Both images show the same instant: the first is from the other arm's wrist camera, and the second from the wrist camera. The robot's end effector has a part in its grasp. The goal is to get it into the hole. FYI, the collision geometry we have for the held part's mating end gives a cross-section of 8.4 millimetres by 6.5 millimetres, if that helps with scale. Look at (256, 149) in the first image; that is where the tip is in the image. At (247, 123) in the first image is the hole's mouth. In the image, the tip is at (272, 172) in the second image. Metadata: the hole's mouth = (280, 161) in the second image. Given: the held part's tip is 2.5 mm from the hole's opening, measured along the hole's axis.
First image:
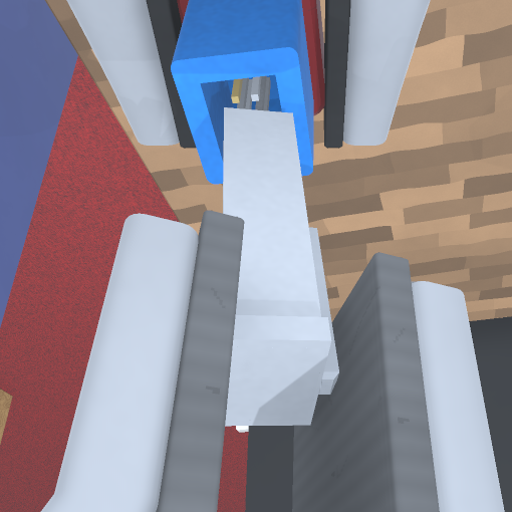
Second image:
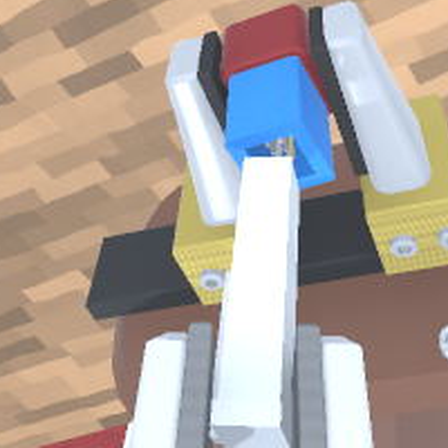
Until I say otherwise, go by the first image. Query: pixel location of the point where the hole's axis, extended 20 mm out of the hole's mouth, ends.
(230, 268)
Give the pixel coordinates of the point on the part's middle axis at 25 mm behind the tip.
(266, 337)
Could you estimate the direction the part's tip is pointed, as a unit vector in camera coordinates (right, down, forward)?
[-0.09, -0.79, 0.61]
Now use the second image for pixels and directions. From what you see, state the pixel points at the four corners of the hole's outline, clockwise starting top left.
(244, 149), (291, 135), (315, 174), (270, 186)
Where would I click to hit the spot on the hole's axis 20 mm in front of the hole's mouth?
(284, 308)
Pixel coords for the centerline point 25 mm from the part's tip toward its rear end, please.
(257, 388)
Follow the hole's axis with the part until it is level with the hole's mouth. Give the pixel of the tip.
(272, 157)
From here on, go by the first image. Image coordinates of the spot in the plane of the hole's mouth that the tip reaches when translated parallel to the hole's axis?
(257, 134)
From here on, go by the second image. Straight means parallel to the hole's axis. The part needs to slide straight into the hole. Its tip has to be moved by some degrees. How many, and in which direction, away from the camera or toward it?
5 degrees, away from the camera.
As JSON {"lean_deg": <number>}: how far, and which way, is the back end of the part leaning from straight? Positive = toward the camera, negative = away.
{"lean_deg": -5}
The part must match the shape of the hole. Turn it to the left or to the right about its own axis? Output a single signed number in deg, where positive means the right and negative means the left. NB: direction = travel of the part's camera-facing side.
-15
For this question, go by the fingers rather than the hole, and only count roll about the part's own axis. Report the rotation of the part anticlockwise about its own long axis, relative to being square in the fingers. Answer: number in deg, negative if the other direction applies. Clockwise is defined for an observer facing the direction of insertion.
11
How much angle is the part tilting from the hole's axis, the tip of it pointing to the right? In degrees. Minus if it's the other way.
4
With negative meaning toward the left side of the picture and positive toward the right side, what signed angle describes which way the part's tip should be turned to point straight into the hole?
-4°
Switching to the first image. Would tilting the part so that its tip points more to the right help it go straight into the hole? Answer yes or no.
yes
